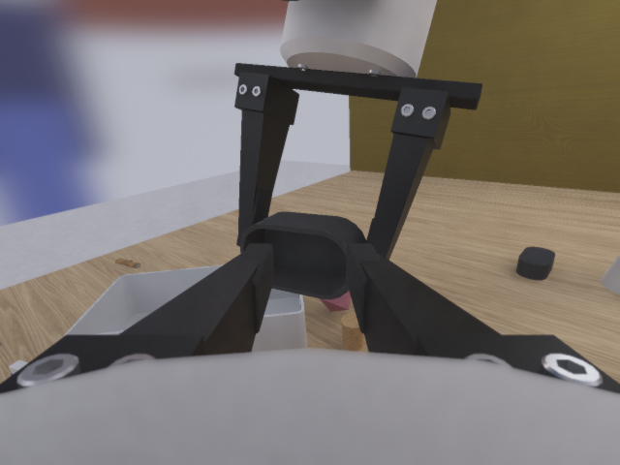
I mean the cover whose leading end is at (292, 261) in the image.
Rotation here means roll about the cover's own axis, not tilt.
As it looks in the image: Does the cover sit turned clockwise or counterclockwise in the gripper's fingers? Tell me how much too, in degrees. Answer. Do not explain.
9.8 deg counterclockwise
